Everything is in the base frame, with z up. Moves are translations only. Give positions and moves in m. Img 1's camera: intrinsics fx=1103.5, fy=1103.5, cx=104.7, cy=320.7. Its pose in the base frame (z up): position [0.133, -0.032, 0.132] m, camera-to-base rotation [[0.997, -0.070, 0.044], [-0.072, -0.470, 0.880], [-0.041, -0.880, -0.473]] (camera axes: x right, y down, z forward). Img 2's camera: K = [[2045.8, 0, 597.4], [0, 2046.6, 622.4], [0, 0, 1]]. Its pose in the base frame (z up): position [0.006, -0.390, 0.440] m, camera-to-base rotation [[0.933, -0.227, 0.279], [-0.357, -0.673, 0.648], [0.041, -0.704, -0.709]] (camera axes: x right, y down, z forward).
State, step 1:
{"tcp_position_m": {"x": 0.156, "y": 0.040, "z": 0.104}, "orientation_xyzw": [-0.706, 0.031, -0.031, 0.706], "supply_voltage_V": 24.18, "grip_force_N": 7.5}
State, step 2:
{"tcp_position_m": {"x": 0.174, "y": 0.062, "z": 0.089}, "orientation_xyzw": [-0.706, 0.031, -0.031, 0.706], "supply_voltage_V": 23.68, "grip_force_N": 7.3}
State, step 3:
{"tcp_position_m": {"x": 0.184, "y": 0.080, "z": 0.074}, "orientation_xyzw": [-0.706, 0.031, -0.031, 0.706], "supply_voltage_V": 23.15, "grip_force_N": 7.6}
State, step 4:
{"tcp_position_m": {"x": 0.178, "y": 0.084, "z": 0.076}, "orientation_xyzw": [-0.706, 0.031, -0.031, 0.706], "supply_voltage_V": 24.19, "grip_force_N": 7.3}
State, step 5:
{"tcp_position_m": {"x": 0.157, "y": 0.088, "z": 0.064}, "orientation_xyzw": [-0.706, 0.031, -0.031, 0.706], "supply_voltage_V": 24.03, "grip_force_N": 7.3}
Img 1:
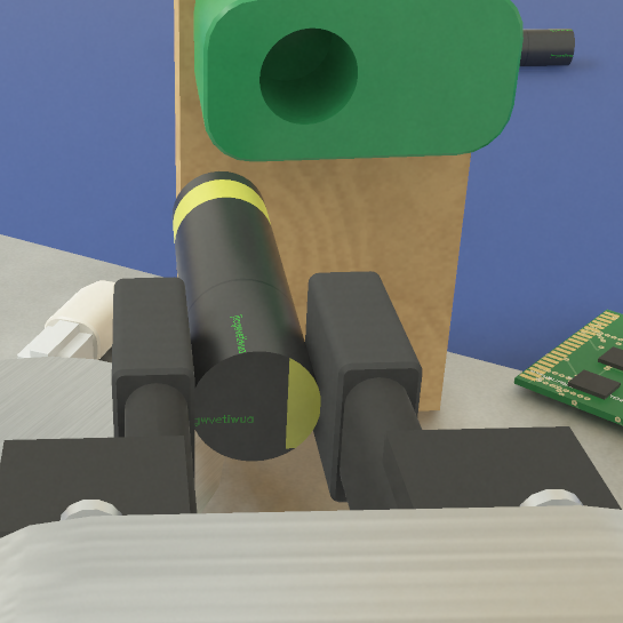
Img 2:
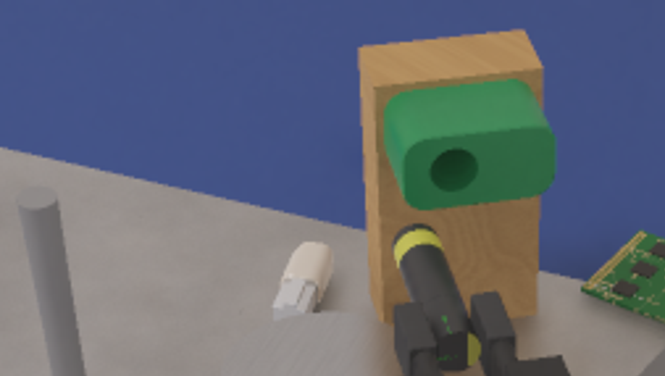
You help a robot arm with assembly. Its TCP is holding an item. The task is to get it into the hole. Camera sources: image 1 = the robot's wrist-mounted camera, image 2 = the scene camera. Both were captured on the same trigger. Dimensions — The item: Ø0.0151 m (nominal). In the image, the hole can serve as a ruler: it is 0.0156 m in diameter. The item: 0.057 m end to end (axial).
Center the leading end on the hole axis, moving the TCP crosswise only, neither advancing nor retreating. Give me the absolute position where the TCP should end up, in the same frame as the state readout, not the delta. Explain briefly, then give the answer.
Now at {"x": 0.157, "y": 0.088, "z": 0.064}
Move by {"x": 0.015, "y": -0.001, "z": 0.020}
x: 0.157 + 0.015 = 0.172
y: 0.088 - 0.001 = 0.087
z: 0.064 + 0.020 = 0.084
=> {"x": 0.172, "y": 0.087, "z": 0.084}
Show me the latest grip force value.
7.3 N
